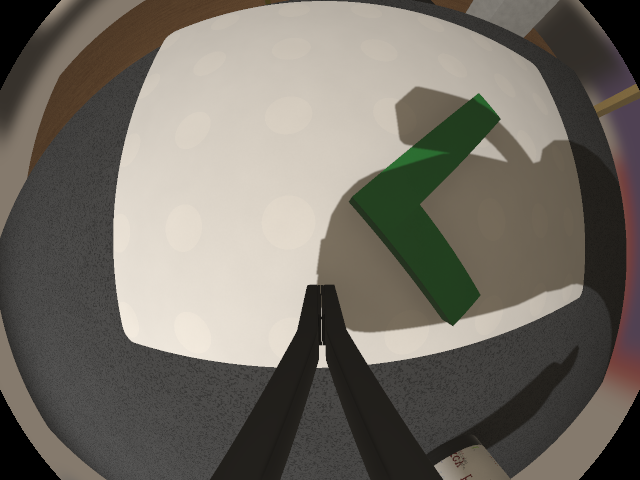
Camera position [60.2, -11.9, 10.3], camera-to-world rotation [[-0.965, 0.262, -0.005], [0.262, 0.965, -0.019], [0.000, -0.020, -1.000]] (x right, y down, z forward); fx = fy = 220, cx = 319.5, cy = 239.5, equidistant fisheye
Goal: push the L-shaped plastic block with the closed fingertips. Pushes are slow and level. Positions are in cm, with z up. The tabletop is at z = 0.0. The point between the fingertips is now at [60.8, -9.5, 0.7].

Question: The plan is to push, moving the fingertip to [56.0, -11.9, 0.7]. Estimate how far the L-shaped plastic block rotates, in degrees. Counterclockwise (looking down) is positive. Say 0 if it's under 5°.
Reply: 0

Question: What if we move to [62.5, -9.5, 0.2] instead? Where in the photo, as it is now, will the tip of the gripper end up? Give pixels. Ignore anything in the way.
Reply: [287, 305]
